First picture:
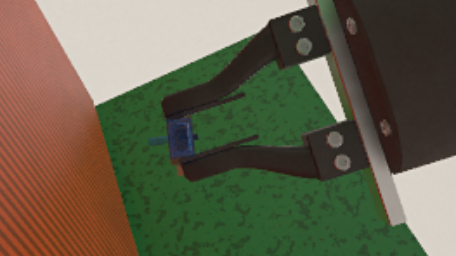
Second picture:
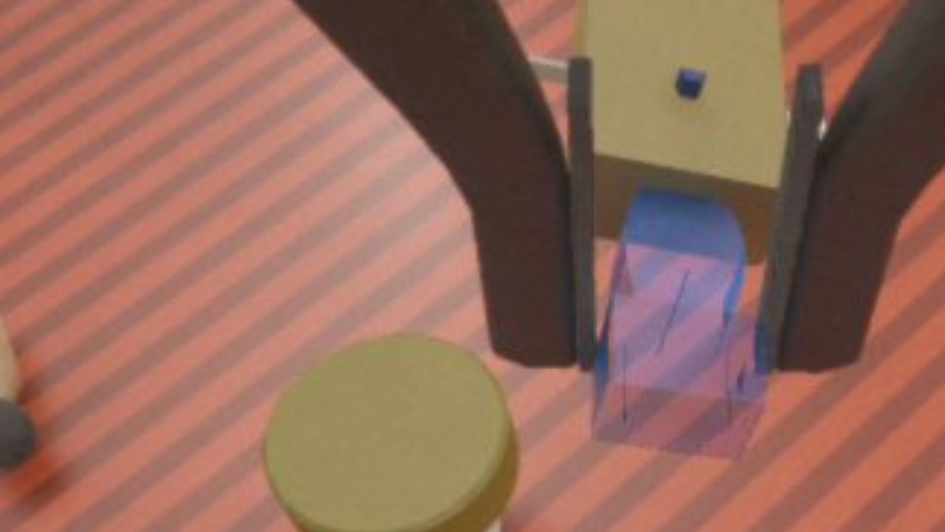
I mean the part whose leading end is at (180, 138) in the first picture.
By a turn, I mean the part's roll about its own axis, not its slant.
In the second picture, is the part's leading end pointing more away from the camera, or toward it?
Toward
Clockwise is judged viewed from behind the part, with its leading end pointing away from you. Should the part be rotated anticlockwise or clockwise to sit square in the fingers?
Clockwise
